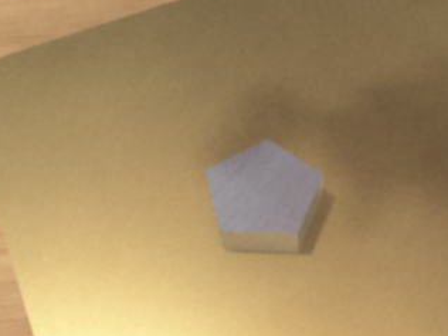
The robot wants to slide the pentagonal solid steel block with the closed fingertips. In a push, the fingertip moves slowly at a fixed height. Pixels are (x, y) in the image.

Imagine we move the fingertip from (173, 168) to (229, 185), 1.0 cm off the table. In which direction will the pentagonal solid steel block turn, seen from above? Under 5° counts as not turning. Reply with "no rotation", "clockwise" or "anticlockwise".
no rotation
